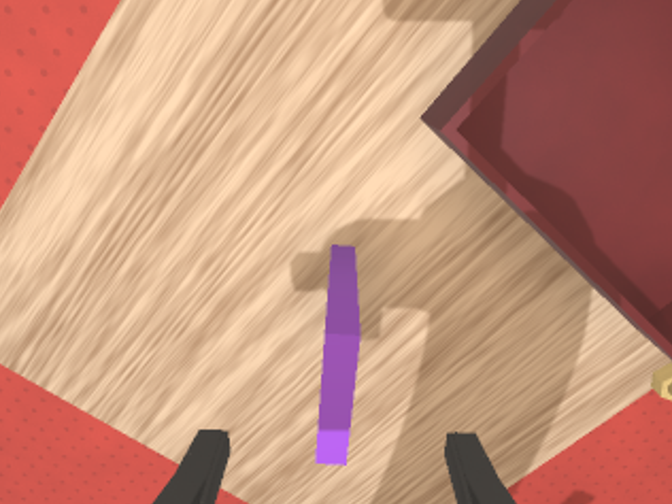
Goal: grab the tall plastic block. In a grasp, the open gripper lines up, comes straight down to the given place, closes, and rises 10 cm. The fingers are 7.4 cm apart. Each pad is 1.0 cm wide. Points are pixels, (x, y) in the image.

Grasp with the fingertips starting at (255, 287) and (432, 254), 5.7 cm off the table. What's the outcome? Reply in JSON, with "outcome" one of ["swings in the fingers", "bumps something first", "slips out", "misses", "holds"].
{"outcome": "misses"}
